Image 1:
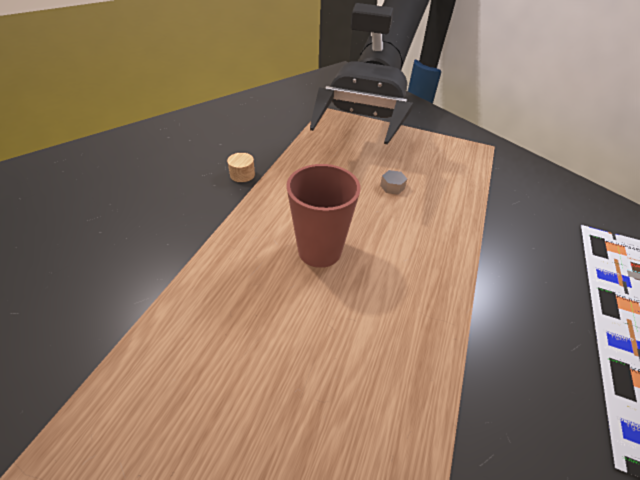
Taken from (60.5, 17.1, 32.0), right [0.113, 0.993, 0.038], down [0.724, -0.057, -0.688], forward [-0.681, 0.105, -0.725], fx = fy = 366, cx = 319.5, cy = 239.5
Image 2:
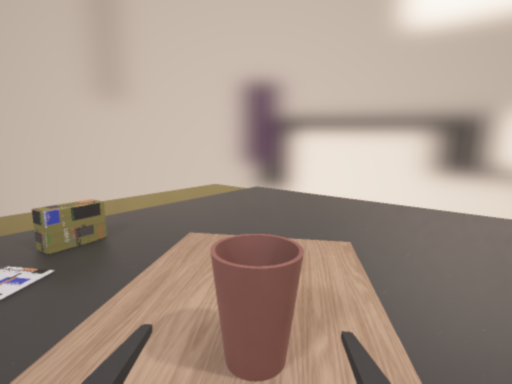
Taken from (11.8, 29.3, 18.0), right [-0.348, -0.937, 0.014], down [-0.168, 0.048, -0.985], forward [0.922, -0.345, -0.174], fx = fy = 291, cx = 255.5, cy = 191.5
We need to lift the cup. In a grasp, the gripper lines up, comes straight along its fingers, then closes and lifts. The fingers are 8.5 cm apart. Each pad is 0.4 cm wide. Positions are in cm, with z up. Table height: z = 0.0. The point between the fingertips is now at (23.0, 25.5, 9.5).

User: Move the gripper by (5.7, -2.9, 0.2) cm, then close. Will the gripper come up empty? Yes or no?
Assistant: Yes

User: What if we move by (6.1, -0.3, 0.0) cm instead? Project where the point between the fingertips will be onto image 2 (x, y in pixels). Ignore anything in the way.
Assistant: (220, 272)

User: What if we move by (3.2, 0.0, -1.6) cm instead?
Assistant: (227, 322)

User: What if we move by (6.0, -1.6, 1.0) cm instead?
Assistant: (239, 256)

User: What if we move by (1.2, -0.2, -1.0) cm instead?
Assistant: (242, 333)
